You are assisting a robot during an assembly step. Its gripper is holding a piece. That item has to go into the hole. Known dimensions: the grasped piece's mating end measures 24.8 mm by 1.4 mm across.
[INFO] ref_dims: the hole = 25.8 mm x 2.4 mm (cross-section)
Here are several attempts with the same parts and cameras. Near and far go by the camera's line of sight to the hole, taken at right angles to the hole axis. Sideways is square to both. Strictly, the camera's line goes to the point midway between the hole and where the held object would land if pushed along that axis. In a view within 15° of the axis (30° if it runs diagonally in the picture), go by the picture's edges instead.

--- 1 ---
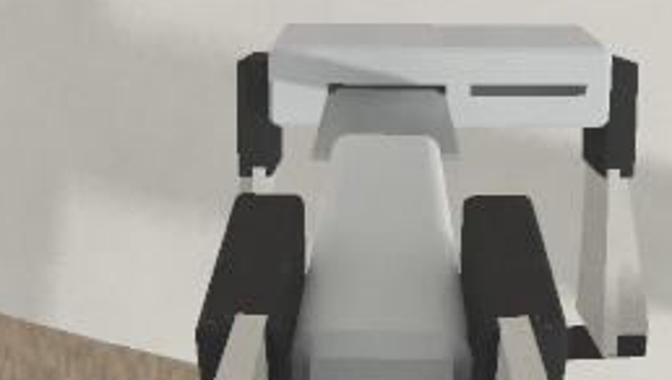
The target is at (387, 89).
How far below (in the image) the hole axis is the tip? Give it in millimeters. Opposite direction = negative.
0.2
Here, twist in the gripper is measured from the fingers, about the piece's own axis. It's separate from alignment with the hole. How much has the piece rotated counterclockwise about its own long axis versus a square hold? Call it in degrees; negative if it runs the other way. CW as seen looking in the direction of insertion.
0

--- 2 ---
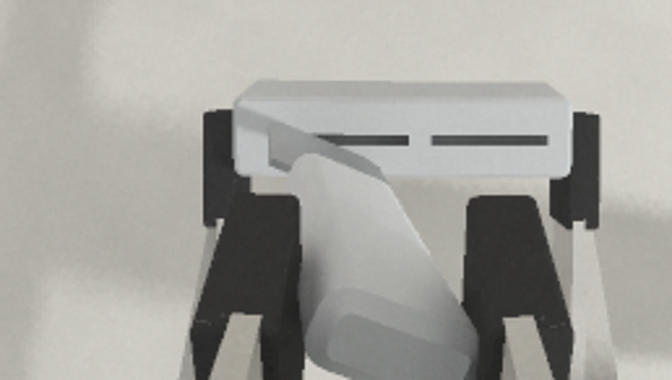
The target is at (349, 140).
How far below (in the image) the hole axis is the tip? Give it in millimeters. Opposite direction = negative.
-0.2
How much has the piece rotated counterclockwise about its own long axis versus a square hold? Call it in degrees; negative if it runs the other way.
-24

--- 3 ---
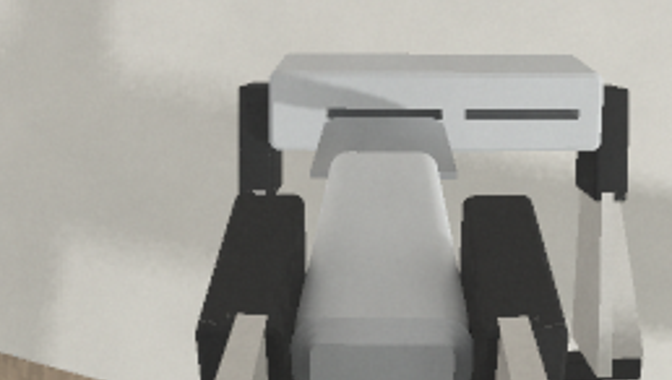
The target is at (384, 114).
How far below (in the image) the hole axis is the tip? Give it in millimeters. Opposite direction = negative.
0.0
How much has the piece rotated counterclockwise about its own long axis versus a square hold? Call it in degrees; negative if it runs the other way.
0

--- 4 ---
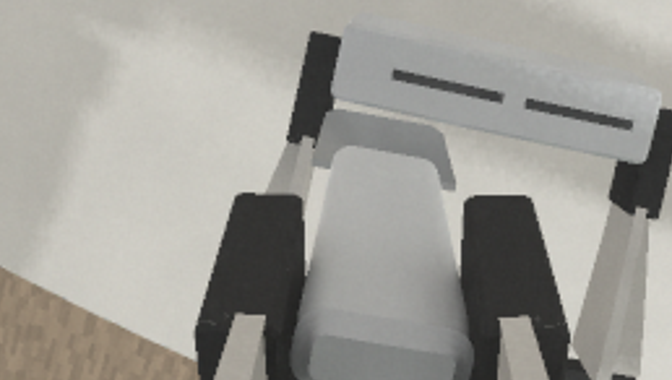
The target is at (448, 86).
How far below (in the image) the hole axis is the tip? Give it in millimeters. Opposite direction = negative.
5.7
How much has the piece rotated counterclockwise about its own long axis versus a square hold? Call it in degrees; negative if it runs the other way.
-10

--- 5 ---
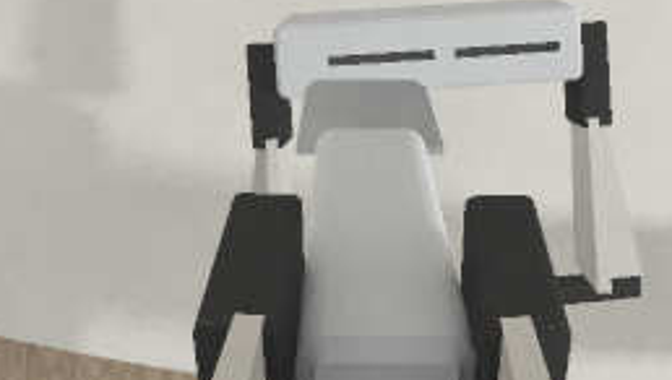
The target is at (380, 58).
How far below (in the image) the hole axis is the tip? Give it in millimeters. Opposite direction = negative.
1.2
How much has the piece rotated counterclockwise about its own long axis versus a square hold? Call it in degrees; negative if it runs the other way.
0

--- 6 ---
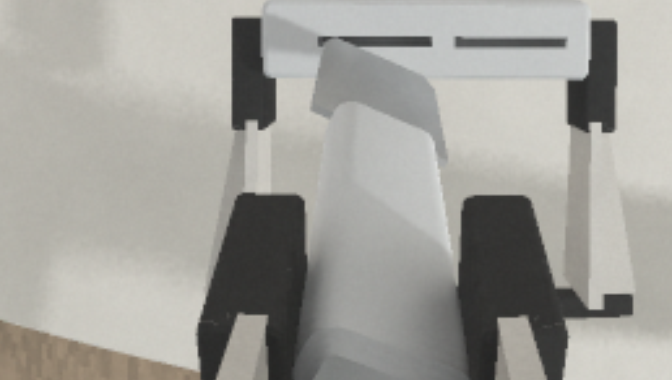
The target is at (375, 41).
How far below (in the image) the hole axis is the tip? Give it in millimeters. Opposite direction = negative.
2.1
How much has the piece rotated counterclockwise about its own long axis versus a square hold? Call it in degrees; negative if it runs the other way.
-24

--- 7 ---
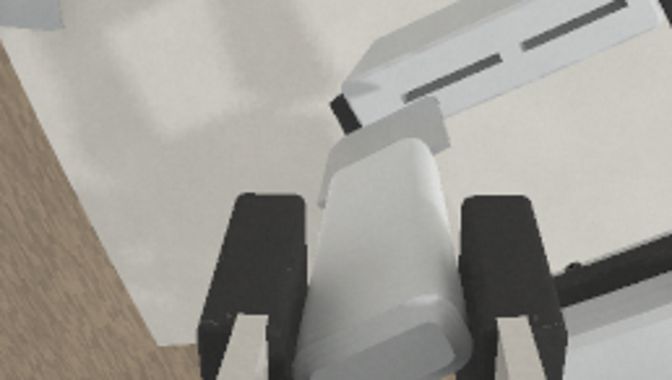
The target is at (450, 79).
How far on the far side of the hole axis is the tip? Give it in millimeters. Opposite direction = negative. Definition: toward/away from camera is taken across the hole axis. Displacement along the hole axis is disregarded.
9.1
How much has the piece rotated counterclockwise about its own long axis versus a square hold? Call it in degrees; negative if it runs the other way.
27

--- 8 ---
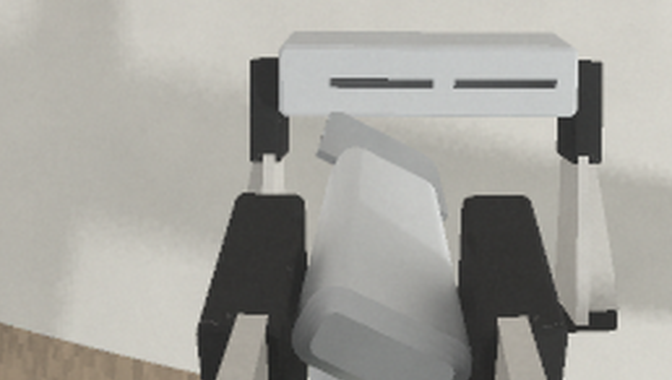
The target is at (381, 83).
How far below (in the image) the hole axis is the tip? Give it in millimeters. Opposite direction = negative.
6.2
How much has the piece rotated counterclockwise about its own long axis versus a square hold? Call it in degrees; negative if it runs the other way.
-27
